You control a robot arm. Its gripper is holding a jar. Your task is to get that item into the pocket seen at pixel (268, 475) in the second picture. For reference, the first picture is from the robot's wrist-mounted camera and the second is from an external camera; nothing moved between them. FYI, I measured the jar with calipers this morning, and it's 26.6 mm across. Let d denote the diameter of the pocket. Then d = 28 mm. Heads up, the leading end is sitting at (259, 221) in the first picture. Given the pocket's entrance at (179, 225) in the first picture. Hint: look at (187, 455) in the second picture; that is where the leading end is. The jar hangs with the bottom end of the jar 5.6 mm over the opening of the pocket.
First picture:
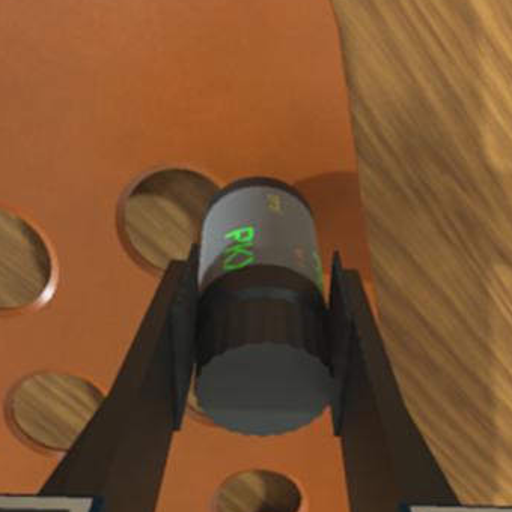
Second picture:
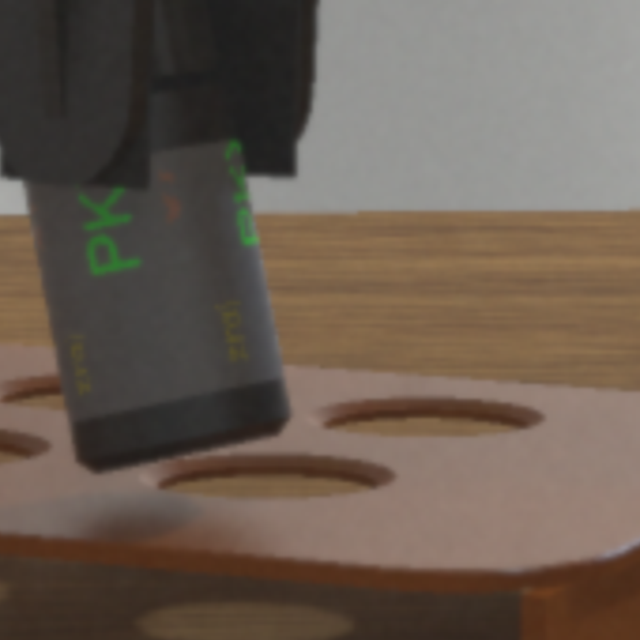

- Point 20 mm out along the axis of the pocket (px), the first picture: (171, 251)
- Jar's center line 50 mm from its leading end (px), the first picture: (263, 365)
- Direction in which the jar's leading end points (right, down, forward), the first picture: [-0.08, -0.68, 0.73]
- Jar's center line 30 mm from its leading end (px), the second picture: (140, 211)
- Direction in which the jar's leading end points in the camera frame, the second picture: [0.21, 0.97, -0.13]
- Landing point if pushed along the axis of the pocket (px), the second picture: (187, 501)
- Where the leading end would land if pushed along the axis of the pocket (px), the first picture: (258, 214)

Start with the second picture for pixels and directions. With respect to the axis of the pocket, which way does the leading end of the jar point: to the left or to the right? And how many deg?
Right, 12 degrees

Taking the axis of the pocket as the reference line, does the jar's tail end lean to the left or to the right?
Left

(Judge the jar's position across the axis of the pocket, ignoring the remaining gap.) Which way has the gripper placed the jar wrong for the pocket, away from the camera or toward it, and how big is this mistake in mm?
Toward the camera, 17 mm.

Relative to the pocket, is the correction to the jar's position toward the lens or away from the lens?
Away from the lens

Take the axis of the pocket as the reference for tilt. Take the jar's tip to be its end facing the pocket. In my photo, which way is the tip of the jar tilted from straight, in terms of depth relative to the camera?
Toward the camera
